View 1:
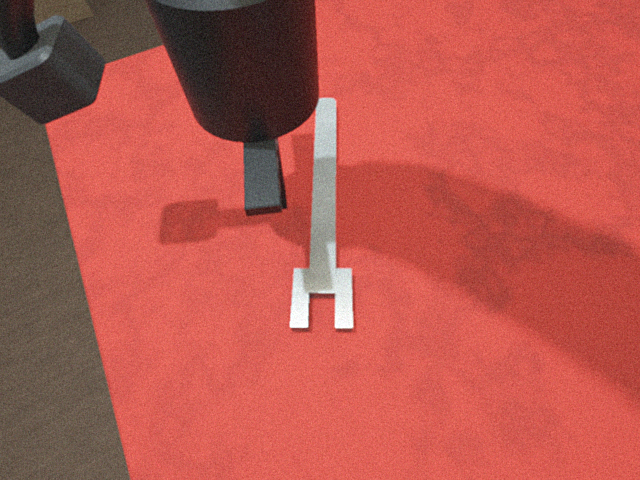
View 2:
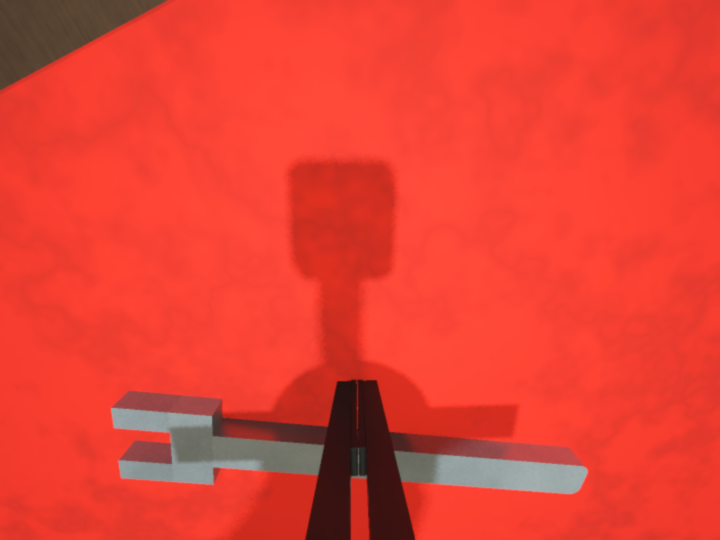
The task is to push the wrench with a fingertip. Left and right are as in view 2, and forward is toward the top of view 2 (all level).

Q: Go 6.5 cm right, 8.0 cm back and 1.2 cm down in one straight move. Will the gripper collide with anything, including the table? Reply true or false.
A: true
